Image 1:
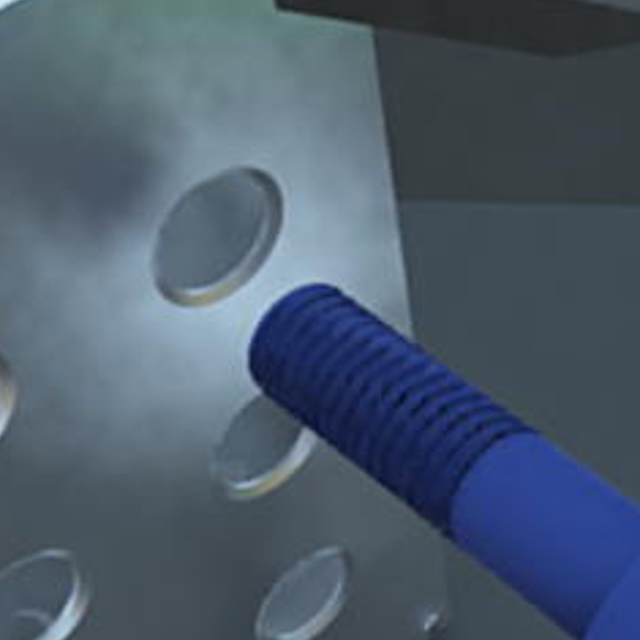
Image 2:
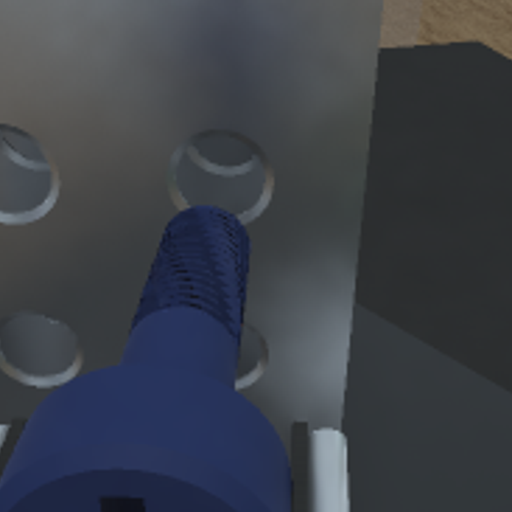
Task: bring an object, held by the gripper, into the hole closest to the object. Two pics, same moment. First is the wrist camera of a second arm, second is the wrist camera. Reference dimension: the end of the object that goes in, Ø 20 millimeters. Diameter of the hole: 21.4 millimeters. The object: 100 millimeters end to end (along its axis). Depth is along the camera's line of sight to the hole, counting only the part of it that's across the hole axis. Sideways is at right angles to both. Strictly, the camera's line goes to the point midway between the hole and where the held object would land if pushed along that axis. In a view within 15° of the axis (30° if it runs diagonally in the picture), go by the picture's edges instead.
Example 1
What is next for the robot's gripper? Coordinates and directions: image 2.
Tilt the object's back end 5 deg away from the camera, pivoting on its tip. Shift the object 1.1 mm right and 6.3 mm toward the camera. Then guide it straight in.
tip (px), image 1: [297, 337]
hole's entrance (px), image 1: [219, 238]
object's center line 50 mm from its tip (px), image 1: [515, 502]
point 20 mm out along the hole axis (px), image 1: [300, 303]
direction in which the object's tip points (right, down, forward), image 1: [-0.70, -0.47, 0.53]
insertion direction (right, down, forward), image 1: [-0.72, -0.53, 0.45]
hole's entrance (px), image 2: [220, 181]
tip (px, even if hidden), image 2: [206, 245]
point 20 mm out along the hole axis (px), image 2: [214, 220]
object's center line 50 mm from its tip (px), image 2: [180, 364]
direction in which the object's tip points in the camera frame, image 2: [0.03, -0.52, 0.86]
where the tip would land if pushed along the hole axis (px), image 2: [212, 204]
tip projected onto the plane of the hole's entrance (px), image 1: [215, 271]
